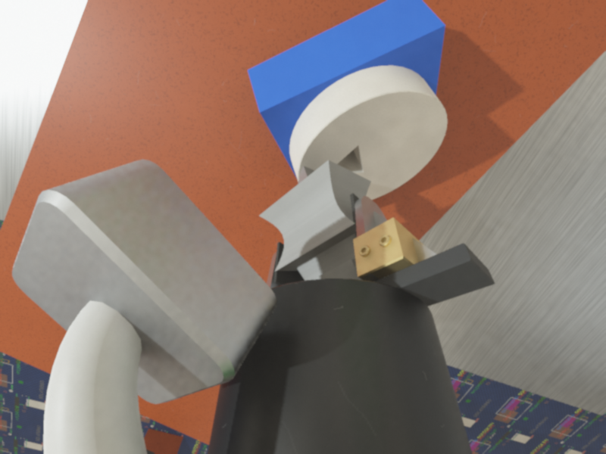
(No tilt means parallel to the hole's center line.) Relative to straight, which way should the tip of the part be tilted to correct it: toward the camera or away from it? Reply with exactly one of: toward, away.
away

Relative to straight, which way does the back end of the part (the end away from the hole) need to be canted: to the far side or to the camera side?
Camera side

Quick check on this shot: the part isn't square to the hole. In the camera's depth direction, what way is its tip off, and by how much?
Toward the camera, 6°

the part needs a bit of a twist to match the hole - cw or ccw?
cw

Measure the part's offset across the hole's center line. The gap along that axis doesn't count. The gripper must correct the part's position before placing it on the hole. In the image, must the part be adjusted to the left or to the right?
To the right

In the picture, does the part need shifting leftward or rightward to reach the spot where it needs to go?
It needs shifting rightward.

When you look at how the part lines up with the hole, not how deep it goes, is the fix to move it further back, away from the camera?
Yes

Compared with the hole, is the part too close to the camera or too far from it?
Too close
